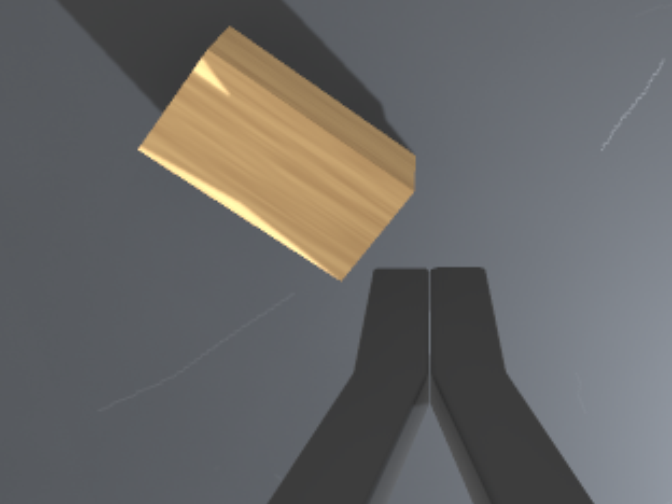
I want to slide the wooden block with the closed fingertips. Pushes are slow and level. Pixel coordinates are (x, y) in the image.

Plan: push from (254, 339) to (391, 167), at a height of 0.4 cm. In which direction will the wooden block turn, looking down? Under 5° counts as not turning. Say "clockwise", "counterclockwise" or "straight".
counterclockwise

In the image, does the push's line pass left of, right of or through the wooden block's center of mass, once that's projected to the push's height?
Right of it

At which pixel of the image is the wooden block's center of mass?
(285, 152)

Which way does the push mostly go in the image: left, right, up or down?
up
